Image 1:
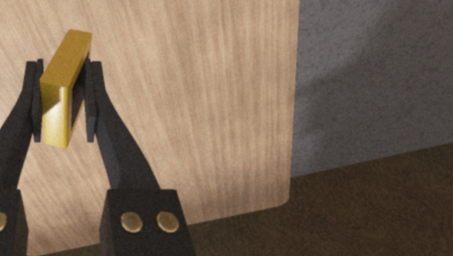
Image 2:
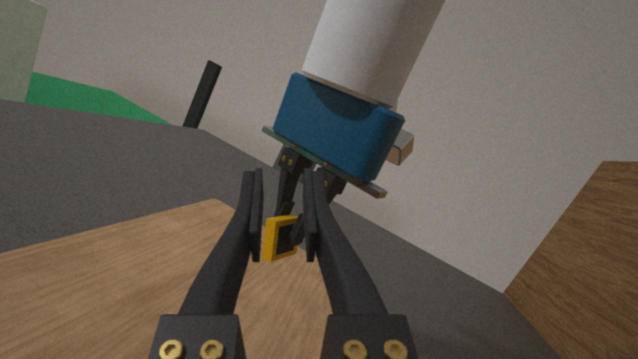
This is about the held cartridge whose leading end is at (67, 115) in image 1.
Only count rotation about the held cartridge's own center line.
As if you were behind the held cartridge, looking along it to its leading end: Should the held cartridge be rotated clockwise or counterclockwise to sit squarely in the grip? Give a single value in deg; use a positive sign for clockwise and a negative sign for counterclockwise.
-18
